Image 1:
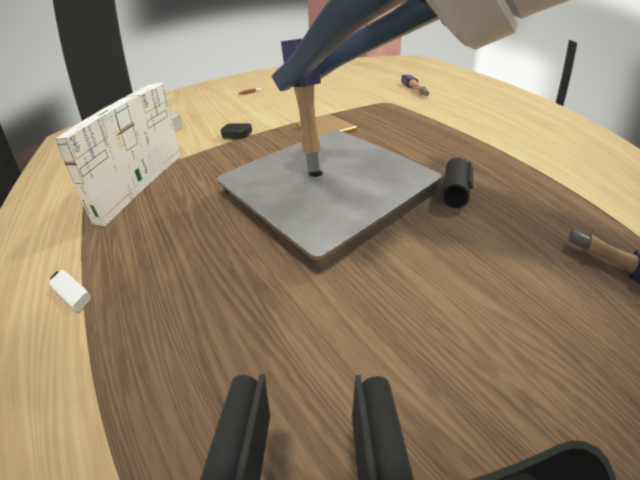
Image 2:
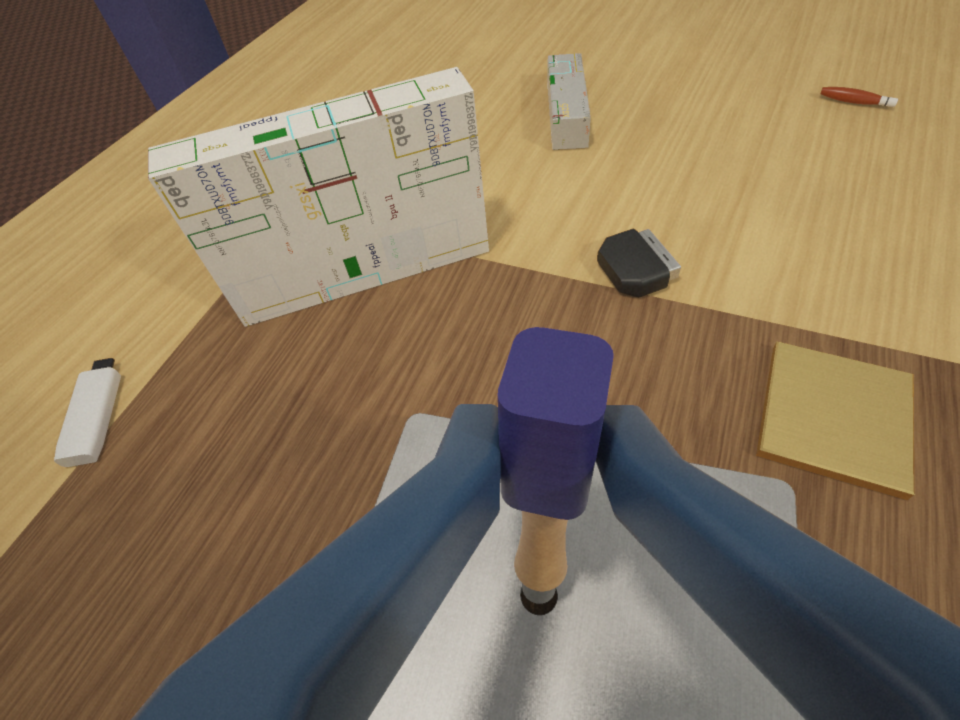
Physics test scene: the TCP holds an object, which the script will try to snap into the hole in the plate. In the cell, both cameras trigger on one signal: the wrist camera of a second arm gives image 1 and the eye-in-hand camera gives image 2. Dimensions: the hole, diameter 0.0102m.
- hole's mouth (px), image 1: (315, 173)
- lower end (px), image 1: (313, 169)
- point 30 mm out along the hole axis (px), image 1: (314, 132)
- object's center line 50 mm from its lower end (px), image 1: (305, 97)
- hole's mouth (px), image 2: (538, 595)
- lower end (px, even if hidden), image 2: (538, 587)
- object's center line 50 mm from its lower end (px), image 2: (546, 492)
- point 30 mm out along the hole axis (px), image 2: (538, 561)
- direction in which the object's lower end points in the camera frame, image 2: [0.04, 0.68, 0.74]
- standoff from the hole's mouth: 3 mm
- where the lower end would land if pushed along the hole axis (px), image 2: (538, 589)
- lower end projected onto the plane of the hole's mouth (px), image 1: (313, 172)

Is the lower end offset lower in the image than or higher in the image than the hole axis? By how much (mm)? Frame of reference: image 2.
higher, 1 mm

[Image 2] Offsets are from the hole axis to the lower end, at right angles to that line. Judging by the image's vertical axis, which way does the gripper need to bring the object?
Down

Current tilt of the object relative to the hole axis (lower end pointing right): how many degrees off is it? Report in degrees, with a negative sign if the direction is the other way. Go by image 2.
-2

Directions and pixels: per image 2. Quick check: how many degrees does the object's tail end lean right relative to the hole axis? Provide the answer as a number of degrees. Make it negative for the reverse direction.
2

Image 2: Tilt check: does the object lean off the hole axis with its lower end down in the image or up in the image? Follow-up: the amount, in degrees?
down, 7°

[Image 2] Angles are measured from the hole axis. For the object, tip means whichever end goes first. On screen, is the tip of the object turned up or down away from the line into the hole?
down
